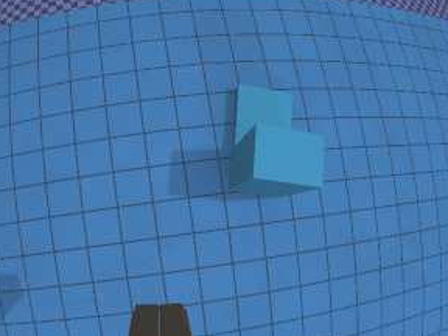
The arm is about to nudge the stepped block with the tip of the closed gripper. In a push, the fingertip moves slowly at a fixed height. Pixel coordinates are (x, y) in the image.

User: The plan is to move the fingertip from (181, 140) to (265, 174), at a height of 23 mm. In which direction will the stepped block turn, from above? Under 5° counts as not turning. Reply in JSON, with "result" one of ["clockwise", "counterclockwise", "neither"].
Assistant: {"result": "counterclockwise"}
